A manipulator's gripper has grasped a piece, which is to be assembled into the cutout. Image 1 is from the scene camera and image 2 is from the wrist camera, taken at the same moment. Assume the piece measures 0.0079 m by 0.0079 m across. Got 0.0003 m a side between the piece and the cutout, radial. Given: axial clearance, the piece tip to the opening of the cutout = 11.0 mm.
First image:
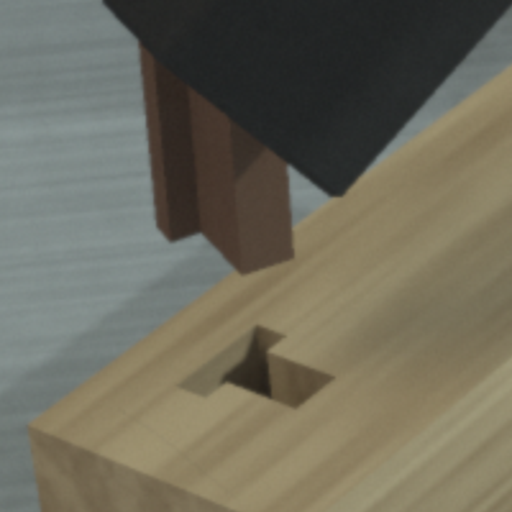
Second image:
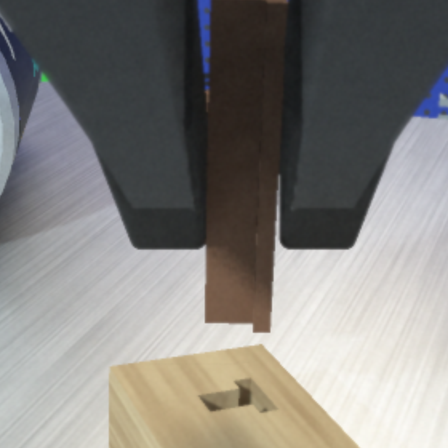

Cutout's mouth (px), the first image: (265, 373)
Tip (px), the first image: (239, 237)
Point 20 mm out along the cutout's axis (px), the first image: (235, 107)
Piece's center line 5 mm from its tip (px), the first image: (234, 170)
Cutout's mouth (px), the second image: (234, 398)
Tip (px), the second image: (237, 317)
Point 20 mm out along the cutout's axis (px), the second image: (245, 251)
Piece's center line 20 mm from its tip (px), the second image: (242, 159)
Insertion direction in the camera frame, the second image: [-0.07, 0.90, 0.44]
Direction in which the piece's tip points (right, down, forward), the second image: [-0.03, 0.89, 0.46]
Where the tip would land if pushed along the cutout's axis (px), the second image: (231, 394)
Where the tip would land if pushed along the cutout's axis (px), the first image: (256, 380)
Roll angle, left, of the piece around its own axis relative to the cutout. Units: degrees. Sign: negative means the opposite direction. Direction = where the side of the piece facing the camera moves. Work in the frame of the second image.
24.0
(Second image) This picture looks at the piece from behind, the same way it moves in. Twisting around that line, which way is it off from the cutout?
Clockwise.
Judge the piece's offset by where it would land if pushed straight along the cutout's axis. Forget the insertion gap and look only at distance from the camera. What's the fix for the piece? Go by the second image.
Move it toward the camera.
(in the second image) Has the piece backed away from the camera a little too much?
Yes
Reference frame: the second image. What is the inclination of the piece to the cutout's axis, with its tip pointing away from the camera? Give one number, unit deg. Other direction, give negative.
1.0
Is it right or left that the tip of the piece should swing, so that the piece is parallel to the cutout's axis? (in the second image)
Left
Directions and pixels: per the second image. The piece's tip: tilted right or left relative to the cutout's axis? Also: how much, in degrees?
Right, 1.8°
